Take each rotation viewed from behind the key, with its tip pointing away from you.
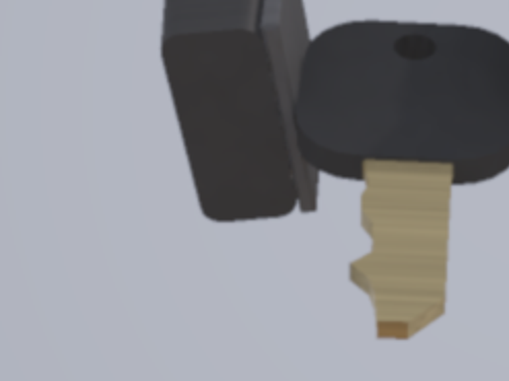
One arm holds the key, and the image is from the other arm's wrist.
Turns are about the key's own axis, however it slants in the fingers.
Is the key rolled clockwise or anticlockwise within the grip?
Anticlockwise
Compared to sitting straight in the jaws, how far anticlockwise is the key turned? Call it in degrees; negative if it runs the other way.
8
